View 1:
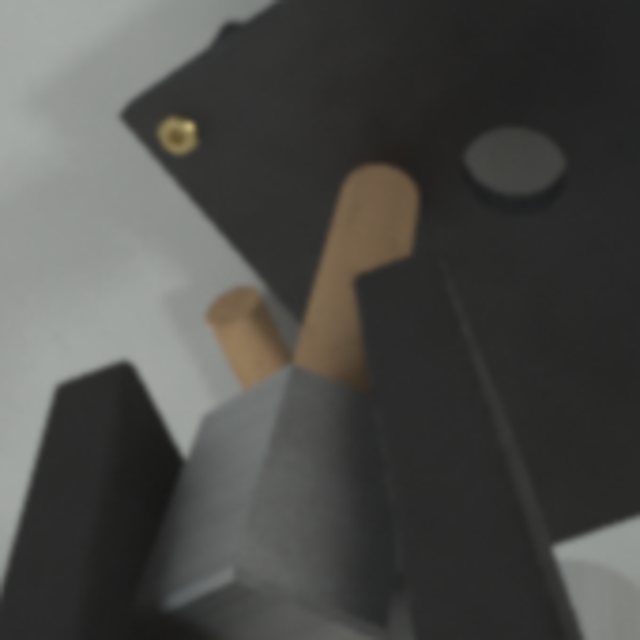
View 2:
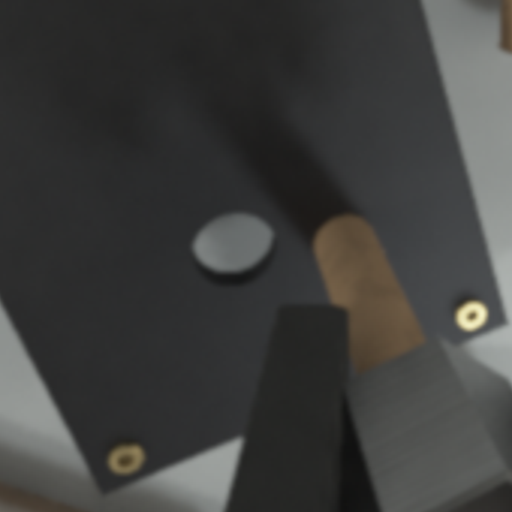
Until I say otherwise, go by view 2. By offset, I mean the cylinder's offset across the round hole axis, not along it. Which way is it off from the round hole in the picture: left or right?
Right

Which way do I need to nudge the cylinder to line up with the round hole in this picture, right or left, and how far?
Left, 15 mm

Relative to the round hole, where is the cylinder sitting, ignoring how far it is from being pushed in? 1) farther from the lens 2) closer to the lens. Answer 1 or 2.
1

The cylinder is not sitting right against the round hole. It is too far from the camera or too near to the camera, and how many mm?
Too far from the camera, by 4 mm.
